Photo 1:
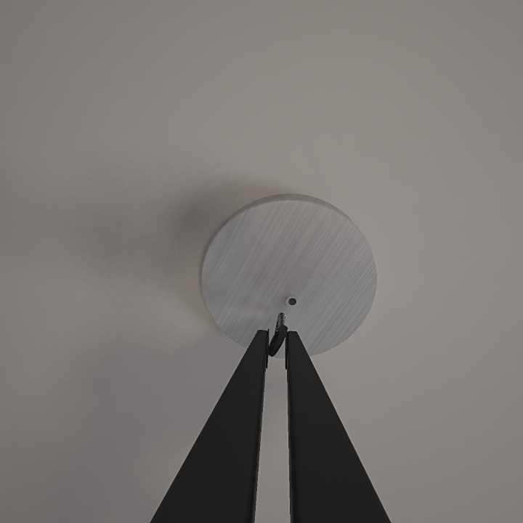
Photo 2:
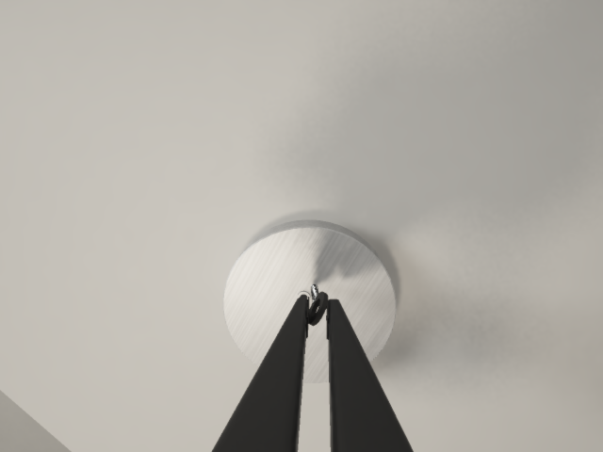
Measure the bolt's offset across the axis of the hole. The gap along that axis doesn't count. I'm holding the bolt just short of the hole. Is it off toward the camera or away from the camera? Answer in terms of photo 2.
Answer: It's off toward the camera.

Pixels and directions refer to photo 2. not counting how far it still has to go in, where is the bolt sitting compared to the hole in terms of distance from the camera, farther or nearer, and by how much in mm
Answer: nearer, 7.7 mm

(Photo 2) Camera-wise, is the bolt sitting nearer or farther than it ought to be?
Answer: nearer

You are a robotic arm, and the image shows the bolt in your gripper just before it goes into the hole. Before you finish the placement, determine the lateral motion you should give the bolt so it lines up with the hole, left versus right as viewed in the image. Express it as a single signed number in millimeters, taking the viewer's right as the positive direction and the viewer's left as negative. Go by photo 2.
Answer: -4.9 mm

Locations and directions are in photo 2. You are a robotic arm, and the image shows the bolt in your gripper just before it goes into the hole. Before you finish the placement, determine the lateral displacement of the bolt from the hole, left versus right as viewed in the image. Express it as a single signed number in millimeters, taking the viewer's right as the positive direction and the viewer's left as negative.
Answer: +4.9 mm

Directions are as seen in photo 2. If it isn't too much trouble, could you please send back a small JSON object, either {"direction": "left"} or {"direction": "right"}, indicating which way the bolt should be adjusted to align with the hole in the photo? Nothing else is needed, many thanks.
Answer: {"direction": "left"}

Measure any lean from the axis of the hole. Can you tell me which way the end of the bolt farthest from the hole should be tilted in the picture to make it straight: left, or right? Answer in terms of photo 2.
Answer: Left

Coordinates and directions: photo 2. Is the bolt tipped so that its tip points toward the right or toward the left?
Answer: Its tip points toward the left.
